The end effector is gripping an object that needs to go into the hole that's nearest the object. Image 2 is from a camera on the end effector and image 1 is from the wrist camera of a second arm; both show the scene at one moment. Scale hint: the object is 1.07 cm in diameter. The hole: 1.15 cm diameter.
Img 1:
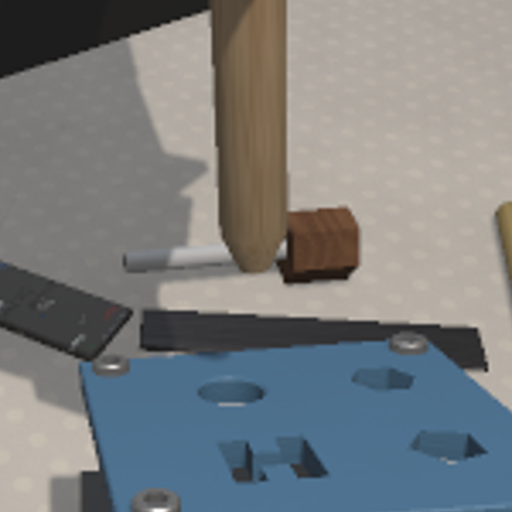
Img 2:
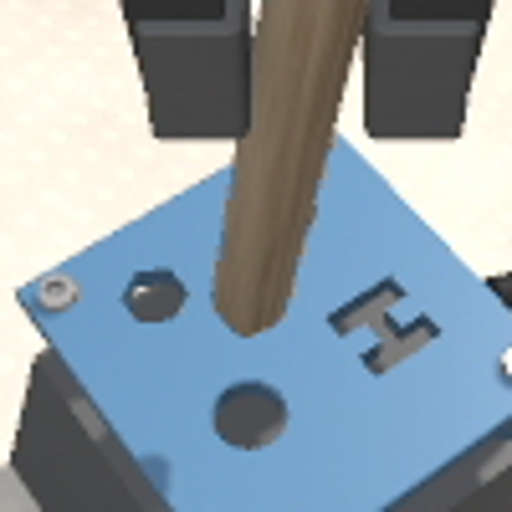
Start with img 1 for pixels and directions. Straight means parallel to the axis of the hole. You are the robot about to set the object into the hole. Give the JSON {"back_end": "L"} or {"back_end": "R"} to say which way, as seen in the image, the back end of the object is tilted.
{"back_end": "L"}
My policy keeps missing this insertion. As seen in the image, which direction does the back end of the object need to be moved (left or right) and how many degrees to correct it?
Right, 3 degrees
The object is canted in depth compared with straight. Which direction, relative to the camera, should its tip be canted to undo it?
Toward the camera
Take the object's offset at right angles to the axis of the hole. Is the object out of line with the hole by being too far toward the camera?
Yes
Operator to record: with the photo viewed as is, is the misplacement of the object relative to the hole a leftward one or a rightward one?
Rightward
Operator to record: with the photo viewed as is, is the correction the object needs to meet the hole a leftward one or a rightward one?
Leftward
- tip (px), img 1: (254, 267)
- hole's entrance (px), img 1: (230, 389)
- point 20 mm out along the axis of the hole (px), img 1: (232, 278)
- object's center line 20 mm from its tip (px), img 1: (251, 147)
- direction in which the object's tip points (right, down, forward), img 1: [0.12, 0.85, 0.51]
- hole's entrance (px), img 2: (248, 414)
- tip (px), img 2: (244, 321)
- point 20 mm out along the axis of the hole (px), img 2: (242, 353)
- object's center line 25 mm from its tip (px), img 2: (266, 221)
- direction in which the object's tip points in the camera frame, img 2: [-0.15, 0.58, 0.80]
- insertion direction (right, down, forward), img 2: [0.00, 0.57, 0.82]
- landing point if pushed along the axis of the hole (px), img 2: (250, 392)
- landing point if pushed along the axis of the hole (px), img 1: (251, 394)
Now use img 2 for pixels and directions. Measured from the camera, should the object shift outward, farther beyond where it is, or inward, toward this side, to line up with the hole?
Inward
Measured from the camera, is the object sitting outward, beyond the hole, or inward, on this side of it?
Outward
